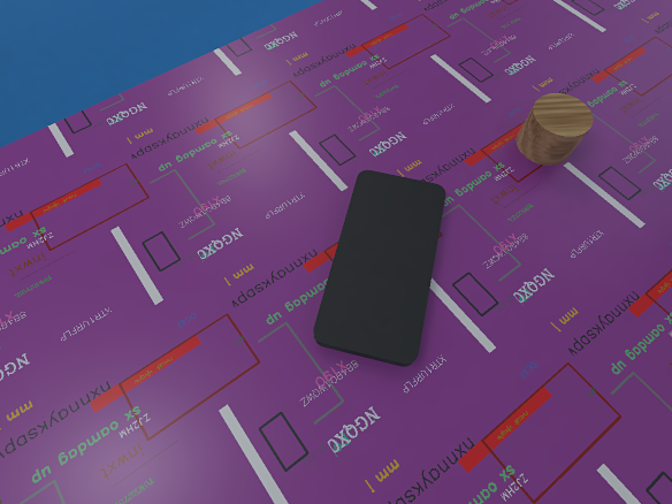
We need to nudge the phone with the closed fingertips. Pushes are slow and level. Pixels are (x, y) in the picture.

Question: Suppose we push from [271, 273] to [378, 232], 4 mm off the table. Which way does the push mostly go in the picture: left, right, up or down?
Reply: right

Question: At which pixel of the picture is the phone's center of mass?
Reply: [384, 259]

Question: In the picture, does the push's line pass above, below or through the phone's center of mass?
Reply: Above it

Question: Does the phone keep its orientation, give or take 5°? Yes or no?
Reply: No
